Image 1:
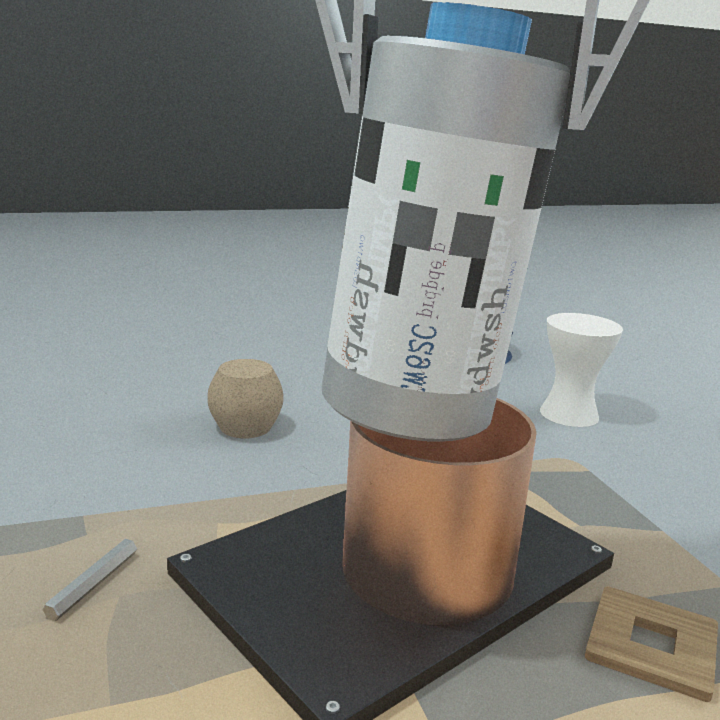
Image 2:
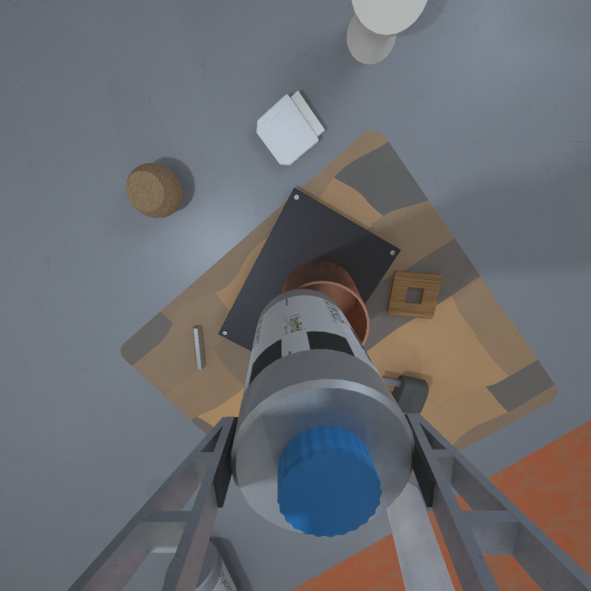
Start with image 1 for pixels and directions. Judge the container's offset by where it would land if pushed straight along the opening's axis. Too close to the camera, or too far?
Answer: Too far.

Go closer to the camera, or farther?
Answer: Closer.

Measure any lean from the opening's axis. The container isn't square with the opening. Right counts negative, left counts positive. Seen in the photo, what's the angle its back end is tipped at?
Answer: -6°

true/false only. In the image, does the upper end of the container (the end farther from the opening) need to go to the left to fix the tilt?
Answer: true

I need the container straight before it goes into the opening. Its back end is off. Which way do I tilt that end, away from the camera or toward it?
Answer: Toward the camera.

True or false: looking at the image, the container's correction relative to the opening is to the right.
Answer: True
